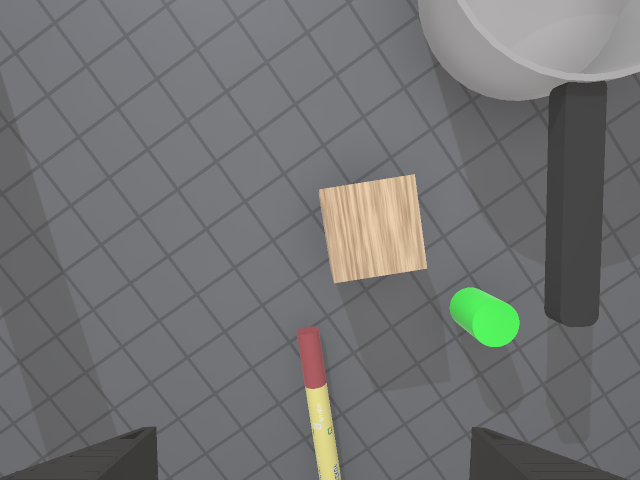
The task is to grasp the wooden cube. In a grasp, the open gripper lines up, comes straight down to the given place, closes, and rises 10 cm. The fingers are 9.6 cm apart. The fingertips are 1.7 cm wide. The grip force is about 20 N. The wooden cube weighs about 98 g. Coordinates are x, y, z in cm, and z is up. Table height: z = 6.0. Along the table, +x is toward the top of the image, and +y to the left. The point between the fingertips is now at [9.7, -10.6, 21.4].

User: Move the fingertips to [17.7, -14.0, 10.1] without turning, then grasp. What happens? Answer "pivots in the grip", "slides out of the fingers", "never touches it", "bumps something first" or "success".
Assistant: success

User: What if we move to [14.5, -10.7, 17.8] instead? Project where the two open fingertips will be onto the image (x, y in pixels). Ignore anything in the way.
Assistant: [196, 277] and [438, 278]
